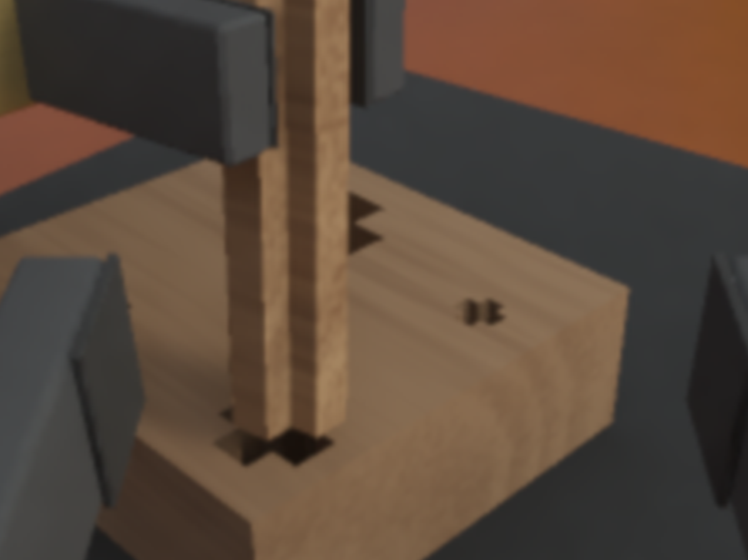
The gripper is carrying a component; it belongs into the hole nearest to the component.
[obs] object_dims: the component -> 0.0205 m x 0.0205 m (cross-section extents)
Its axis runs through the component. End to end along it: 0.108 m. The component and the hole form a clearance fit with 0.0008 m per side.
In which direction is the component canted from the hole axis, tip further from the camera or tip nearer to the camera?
Nearer

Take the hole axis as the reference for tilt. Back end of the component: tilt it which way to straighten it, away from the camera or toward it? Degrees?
Toward the camera, 8°

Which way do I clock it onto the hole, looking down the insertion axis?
Clockwise

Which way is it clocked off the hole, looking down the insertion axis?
Counterclockwise

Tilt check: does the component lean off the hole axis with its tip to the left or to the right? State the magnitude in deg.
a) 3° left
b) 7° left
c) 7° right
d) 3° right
a

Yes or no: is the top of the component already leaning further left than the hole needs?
no

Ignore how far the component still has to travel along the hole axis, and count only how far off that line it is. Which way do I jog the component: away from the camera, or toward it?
toward

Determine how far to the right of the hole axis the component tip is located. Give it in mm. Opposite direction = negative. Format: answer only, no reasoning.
2.5

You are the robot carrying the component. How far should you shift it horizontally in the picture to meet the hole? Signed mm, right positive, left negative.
-2.5 mm
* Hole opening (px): (276, 428)
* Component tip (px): (288, 410)
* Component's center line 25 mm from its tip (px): (286, 285)
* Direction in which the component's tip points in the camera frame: [-0.03, 0.89, 0.45]
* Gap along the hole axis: 2.6 mm
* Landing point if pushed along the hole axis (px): (289, 421)
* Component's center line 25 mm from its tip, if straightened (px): (280, 294)
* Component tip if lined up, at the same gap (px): (275, 416)
